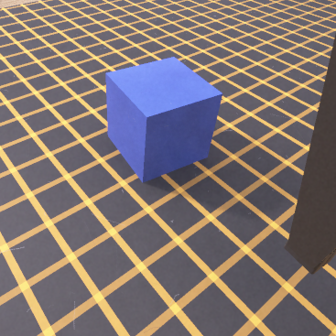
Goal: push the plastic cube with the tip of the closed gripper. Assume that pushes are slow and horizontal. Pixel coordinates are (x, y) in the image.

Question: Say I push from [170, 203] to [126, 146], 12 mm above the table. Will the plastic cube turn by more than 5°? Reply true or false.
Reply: true
